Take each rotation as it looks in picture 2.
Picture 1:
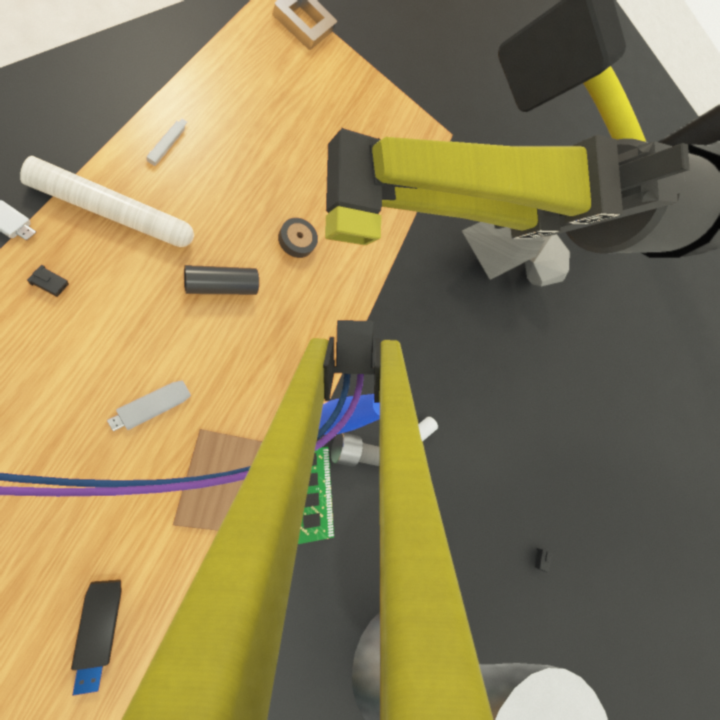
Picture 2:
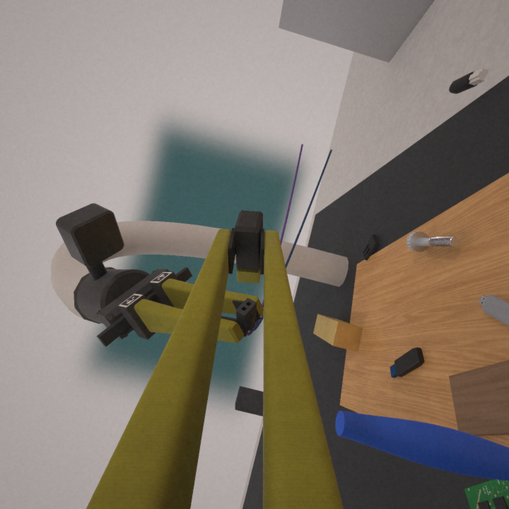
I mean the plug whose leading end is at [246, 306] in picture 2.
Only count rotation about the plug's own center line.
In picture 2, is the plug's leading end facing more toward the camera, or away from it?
toward
